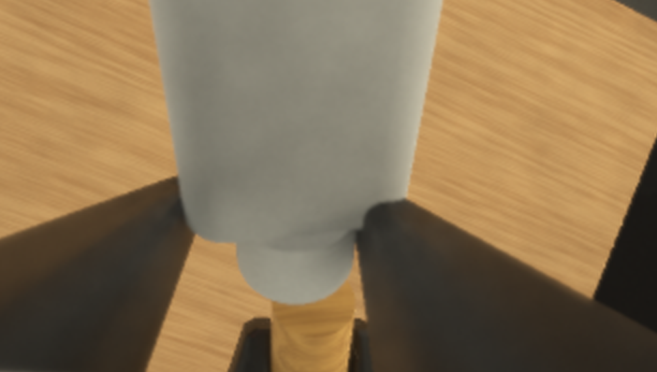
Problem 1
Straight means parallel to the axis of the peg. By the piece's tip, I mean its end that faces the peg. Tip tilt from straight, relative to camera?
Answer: 5° away from the camera.

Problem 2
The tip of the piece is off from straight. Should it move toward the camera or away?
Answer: toward

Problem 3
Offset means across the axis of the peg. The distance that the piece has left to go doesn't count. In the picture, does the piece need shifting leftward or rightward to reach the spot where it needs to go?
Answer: It needs shifting rightward.

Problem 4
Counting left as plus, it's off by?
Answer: 4 mm

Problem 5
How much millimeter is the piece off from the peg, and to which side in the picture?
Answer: 4 mm to the left
